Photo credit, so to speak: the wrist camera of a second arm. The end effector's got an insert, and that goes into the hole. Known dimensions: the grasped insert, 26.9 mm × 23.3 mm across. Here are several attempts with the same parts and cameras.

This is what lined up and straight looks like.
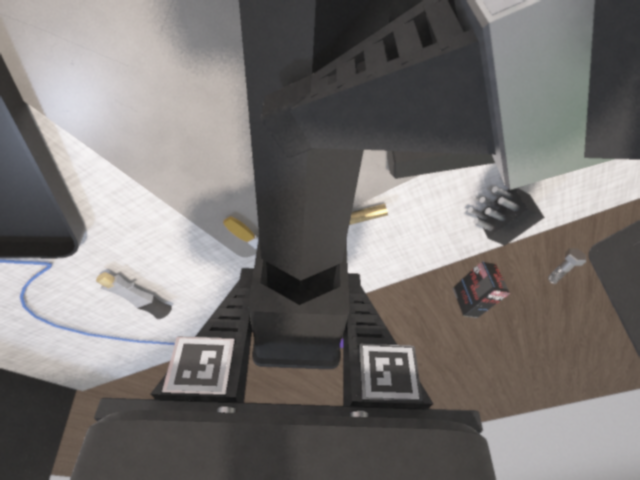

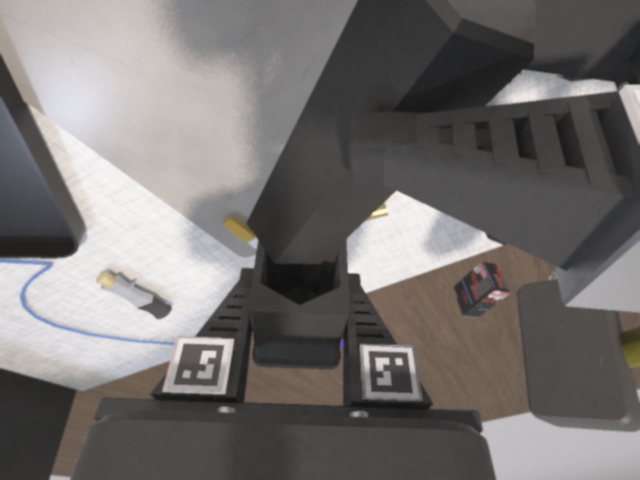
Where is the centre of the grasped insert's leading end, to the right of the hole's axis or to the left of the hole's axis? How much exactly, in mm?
left, 3 mm
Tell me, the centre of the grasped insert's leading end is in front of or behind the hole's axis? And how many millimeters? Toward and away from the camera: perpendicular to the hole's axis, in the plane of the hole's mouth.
behind, 1 mm
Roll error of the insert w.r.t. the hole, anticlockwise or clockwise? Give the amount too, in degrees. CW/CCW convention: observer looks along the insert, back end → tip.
clockwise, 17 deg
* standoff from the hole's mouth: 18 mm
